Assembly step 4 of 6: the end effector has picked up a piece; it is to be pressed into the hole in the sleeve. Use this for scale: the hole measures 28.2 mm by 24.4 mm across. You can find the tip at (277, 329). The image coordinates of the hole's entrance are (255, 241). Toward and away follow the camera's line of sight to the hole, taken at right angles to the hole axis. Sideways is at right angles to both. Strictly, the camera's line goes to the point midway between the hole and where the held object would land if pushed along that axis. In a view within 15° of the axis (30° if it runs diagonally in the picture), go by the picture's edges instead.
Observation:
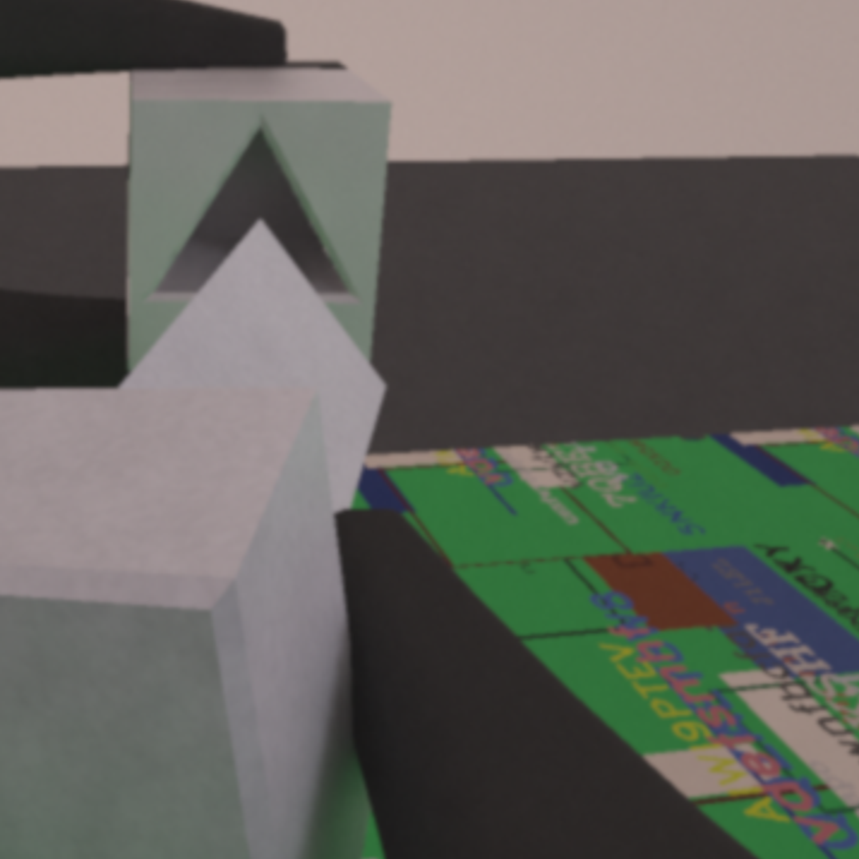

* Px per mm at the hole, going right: 7.2
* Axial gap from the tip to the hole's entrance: 31 mm
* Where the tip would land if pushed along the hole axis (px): (246, 242)
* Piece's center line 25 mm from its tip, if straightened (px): (316, 436)
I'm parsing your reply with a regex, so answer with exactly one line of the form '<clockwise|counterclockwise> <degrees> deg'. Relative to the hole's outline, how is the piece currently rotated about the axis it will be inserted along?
counterclockwise 10 deg
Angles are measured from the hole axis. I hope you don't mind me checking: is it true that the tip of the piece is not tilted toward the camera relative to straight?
Yes
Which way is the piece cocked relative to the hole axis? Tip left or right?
Right
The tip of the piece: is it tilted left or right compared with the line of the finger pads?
Right
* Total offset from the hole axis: 1 mm
